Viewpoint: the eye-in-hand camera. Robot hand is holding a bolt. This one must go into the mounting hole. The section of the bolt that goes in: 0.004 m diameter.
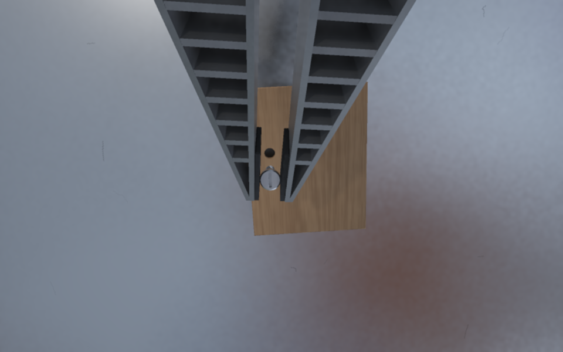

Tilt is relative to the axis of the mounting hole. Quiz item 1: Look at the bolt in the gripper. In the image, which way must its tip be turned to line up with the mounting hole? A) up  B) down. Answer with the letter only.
A
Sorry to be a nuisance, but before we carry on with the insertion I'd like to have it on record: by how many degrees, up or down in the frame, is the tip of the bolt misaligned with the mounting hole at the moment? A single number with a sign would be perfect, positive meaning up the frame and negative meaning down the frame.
-5°
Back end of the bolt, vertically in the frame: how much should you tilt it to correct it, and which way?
5°, down
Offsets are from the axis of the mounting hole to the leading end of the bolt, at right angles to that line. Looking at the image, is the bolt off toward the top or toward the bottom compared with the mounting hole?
It's off toward the bottom of the image.
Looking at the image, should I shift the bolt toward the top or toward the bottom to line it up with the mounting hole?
Shift it toward the top of the image.
